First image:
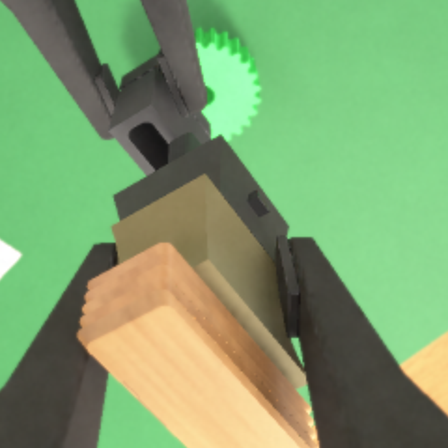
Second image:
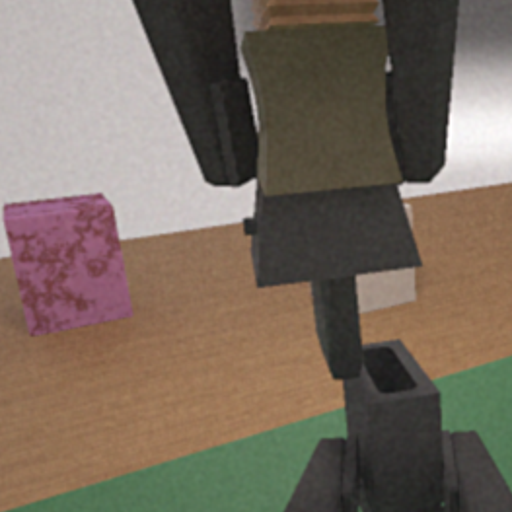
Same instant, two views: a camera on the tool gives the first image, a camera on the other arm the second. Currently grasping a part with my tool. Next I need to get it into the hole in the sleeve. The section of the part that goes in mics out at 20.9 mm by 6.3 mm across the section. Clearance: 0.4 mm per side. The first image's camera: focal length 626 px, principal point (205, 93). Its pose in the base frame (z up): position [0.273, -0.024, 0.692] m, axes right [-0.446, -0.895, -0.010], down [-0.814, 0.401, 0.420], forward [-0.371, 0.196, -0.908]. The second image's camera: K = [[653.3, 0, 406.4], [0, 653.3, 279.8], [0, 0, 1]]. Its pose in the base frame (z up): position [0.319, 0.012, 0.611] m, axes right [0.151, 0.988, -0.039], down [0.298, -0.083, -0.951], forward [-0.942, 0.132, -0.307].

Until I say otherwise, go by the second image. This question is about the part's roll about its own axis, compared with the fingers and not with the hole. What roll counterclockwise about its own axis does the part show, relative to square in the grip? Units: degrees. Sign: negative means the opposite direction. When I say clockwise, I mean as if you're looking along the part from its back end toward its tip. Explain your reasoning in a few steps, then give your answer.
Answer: Across its tip, its midline runs from (326, 364) to (353, 359)
Square in the fingers, that would run from (327, 361) to (352, 362)
So it's rolled about 31° counterclockwise
Final answer: 31
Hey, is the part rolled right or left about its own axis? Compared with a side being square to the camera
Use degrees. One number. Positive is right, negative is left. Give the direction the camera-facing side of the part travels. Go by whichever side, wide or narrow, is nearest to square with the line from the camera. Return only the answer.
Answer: 7
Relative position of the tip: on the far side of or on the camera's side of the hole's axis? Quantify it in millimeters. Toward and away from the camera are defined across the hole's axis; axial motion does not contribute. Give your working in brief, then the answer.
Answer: The second image: tip at (339, 361), hole at (385, 368)
The first image: tip at (201, 160), hole at (162, 157)
Let g be the gap along the axis, d the offset away from the second image's camera, and s the offset to the right in the second image
s ≈ -8.5 mm
In the second image it looks 1.8 mm out along the axis: 0.92 g + 0.4 d + 0.02 s = 1.8
In the first image it looks -0.1 mm out along the axis: 0.53 g + 0.74 d + 0.42 s = -0.1
Solving: g = 0.1 mm, d = 4.6 mm
Final answer: far side, 4.6 mm
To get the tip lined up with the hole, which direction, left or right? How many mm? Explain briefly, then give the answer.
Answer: Tip at (339, 361), hole at (385, 368)
Gap along the axis ≈ 0.2 mm
Pushed straight in, it lands at (340, 362)
Its miss has a component of 44.8 px left
Scale that way ≈ 5.27 px/mm
Offset = 44.8 / 5.27 = 8.5 mm
Final answer: right, 8.5 mm
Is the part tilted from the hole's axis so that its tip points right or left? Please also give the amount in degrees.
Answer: right, 1 degree
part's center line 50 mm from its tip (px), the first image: (205, 311)
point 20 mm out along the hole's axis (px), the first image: (158, 206)
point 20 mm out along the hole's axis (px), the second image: (378, 265)
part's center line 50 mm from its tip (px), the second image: (313, 93)
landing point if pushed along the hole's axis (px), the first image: (201, 160)
